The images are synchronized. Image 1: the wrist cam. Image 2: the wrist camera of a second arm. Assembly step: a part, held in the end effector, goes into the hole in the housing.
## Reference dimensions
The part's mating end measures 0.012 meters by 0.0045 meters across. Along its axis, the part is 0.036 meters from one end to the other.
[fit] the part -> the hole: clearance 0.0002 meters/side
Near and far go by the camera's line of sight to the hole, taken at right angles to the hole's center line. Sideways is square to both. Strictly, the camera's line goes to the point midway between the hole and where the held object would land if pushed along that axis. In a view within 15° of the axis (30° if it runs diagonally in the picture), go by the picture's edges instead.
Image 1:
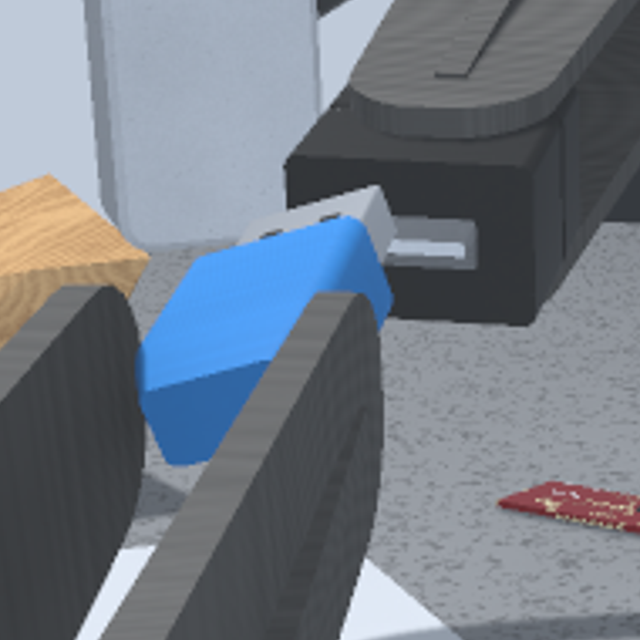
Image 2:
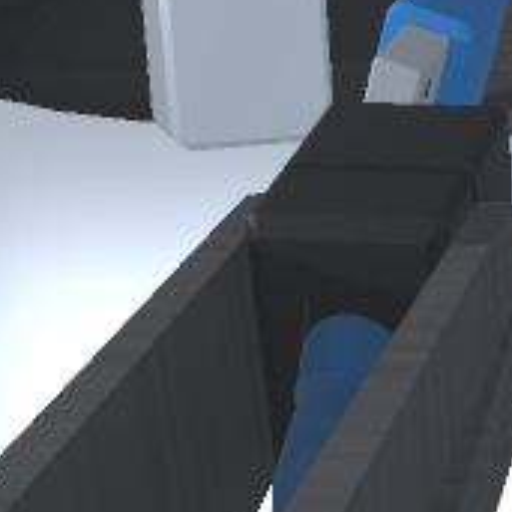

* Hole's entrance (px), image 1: [410, 241]
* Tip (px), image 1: [323, 225]
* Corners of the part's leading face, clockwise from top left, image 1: [249, 220], [380, 183], [398, 231], [269, 267]
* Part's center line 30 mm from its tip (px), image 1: [240, 379]
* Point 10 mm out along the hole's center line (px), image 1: [383, 285]
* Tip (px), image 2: [382, 126]
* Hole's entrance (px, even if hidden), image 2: [426, 232]
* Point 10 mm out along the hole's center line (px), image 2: [452, 185]
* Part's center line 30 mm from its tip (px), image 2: [455, 38]
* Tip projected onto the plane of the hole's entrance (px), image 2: [339, 191]
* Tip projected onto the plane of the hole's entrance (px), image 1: [369, 163]
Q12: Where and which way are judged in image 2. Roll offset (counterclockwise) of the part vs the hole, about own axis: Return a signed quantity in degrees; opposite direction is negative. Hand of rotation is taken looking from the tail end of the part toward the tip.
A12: 17
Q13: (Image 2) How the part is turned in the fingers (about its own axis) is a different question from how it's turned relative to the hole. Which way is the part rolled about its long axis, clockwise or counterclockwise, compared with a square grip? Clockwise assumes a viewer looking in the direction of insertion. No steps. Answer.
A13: Counterclockwise
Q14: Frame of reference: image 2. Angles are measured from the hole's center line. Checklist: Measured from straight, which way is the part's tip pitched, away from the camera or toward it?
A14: The tip is pitched 3° toward the camera.
